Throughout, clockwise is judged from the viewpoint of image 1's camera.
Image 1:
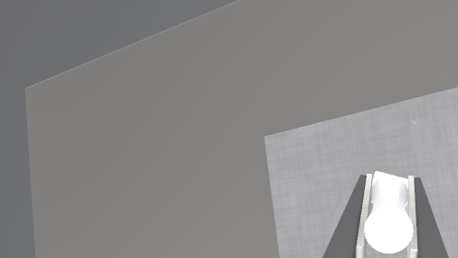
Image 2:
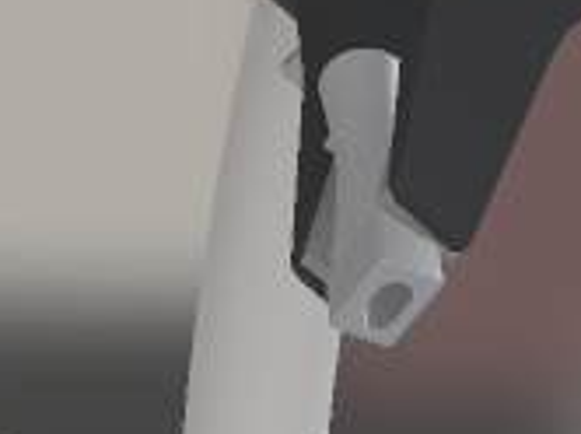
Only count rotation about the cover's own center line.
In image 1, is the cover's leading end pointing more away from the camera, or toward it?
Away
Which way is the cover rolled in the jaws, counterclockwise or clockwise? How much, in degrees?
Clockwise, 12°
